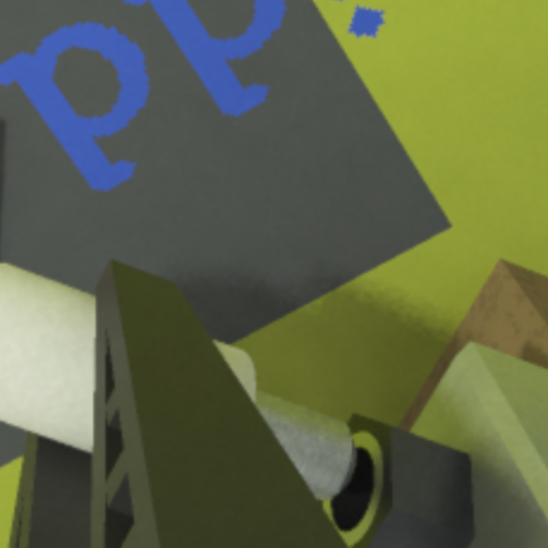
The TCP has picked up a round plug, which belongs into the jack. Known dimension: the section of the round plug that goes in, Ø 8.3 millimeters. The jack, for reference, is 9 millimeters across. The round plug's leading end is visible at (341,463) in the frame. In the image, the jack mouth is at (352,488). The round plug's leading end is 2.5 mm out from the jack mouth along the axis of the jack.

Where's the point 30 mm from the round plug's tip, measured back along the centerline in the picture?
(81,369)

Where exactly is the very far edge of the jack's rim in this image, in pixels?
(333,481)

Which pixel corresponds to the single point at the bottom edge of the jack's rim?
(341,531)

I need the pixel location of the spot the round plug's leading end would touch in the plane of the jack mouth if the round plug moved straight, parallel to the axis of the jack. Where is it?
(362,471)

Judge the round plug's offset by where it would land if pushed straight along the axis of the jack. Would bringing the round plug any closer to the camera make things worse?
Yes

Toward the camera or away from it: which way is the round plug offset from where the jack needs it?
Toward
